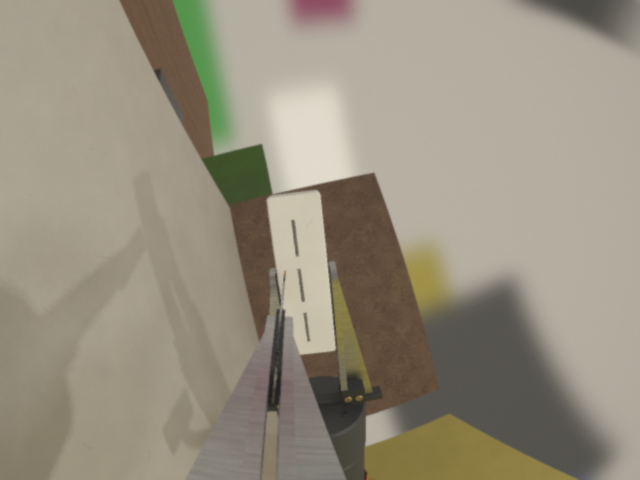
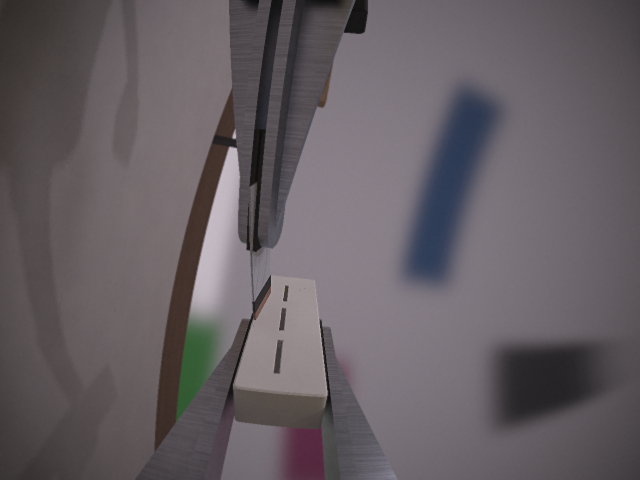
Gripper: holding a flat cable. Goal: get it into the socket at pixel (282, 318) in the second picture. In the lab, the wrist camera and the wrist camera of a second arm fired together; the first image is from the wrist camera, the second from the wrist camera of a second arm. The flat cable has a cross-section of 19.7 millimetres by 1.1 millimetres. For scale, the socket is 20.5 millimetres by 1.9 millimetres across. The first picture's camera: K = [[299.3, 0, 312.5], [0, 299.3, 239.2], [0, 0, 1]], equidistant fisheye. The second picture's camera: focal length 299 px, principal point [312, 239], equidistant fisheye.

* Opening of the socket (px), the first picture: [301, 285]
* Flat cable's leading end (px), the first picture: [283, 285]
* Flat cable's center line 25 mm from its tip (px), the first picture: [280, 315]
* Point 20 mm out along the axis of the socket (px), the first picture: [301, 300]
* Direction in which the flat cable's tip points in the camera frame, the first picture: [-0.02, -0.48, 0.88]
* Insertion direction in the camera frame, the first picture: [-0.04, -0.23, 0.97]
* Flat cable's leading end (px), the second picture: [262, 305]
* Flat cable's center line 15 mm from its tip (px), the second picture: [261, 277]
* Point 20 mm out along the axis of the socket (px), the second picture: [286, 275]
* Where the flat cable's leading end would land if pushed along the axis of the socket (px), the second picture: [262, 312]
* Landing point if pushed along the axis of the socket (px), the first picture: [284, 282]
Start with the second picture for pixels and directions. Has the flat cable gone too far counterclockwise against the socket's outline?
No
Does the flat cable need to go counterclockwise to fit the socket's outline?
Yes
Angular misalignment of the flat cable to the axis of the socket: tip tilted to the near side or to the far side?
Far side
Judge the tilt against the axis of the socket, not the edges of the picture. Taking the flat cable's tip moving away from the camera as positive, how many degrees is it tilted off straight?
15°
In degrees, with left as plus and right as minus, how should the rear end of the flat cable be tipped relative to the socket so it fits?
-4°
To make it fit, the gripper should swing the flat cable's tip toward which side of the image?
Left
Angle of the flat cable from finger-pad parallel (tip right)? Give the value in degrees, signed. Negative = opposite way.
0
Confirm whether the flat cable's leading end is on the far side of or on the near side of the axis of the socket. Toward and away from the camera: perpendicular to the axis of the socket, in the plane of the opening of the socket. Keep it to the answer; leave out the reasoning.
Far side
